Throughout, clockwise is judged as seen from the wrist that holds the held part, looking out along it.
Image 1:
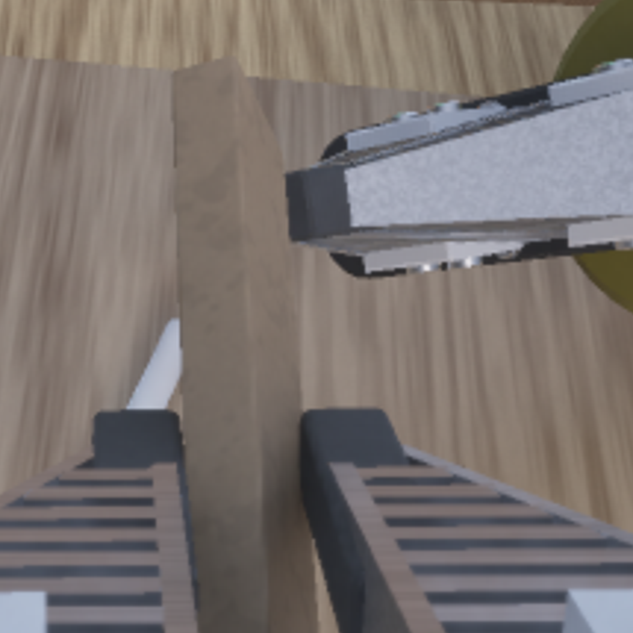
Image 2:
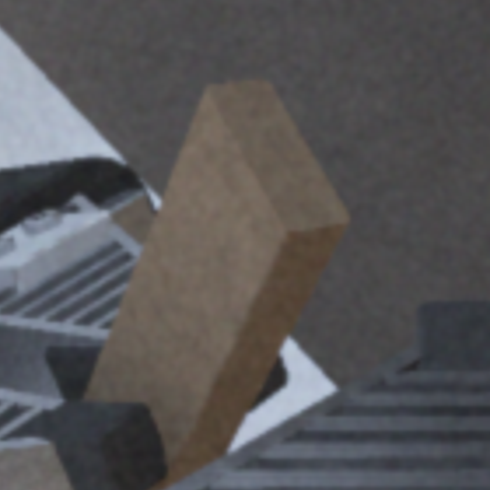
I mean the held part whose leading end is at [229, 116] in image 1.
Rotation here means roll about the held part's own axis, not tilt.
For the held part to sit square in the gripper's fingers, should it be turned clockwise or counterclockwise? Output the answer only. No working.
clockwise

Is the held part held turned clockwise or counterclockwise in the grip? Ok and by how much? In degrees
21 degrees counterclockwise
